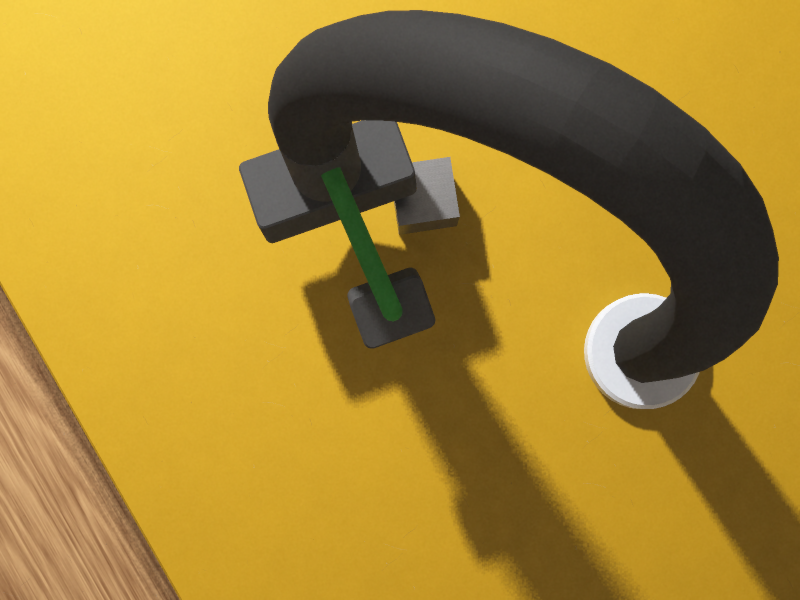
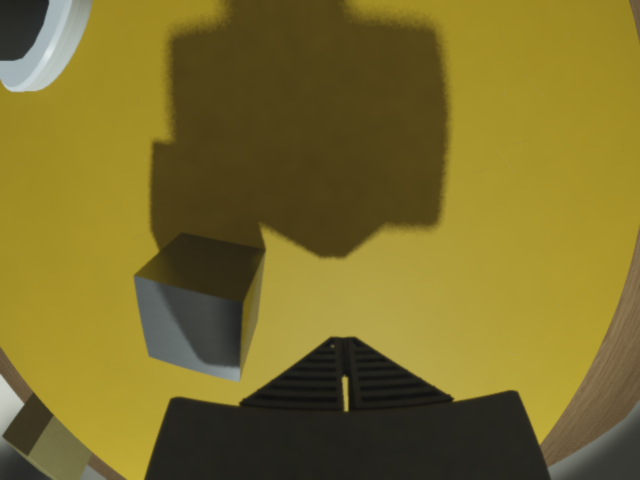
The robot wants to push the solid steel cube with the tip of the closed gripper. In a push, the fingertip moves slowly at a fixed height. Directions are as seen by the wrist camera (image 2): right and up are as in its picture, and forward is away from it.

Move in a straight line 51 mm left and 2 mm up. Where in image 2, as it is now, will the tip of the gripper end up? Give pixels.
(234, 334)

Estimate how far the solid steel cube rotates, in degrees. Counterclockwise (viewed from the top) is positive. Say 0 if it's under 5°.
-21
